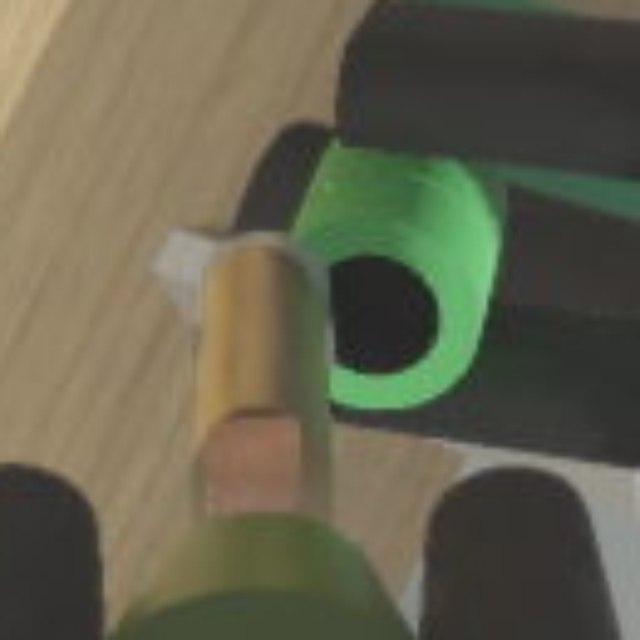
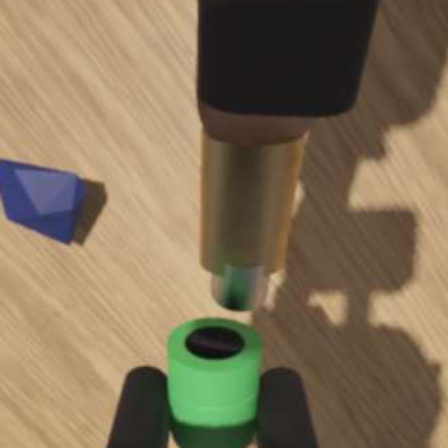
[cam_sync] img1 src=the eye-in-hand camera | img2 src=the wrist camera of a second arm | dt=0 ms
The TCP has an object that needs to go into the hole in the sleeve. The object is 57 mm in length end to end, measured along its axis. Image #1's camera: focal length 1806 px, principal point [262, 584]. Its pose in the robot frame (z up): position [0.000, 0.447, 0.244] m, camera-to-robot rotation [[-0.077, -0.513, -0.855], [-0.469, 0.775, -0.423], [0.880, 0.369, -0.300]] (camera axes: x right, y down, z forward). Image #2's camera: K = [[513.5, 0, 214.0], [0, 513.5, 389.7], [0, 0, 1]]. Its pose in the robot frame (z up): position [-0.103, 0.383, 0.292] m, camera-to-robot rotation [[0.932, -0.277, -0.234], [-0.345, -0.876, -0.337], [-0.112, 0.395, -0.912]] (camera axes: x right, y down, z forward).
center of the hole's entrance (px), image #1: [372, 316]
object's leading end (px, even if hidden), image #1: [263, 291]
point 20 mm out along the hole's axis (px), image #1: [333, 438]
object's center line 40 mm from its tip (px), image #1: [262, 570]
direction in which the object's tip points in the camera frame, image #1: [0.00, -0.59, 0.81]
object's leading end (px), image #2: [238, 293]
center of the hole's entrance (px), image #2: [214, 342]
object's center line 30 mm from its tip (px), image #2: [252, 144]
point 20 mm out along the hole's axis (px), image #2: [216, 245]
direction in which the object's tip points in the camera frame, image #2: [-0.03, 0.63, 0.78]
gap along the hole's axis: 6 mm
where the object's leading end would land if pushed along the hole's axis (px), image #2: [237, 319]
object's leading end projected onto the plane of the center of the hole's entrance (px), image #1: [277, 258]
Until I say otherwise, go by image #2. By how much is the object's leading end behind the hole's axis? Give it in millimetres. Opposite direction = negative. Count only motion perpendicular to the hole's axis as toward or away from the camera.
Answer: 9
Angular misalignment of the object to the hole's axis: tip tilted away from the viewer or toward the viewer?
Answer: away
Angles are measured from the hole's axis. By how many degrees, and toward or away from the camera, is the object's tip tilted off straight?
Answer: 11.4 degrees, away from the camera.
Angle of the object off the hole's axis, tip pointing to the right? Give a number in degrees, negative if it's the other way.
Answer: -1.5
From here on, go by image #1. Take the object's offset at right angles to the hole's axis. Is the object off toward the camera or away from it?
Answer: toward
